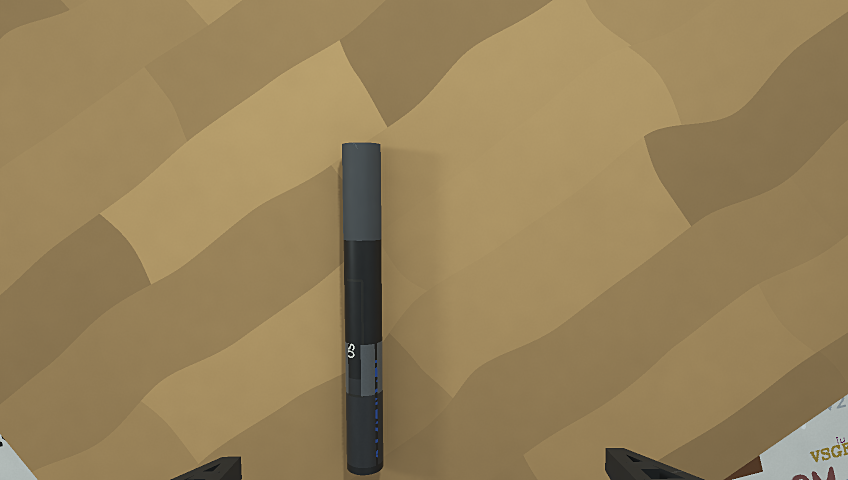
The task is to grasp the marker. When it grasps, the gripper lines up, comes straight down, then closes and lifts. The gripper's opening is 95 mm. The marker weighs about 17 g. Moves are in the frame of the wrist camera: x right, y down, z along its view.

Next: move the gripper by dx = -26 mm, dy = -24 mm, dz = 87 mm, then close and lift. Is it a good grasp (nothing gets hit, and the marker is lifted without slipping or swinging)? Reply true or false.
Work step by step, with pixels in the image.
Open fingertips: [252, 321] and [473, 316]
Their height above the table: 9 mm
Way in: clear.
The fingers overlap it by 7 mm from their tips.
Width at the pads: 15 mm
Once gripped, the pads press on it about 5° from head-on.
Weight: about 17 g
Center of mass: [363, 308], 5 mm horizontally from the middle of where it's gripped
The pads can hold that.
Answer: true

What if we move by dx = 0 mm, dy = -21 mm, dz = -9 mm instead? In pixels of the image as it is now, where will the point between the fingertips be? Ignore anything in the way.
[423, 394]

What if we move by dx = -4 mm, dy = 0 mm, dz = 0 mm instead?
[409, 463]

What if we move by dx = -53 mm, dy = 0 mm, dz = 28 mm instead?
[256, 425]

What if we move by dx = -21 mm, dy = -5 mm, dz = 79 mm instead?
[373, 368]
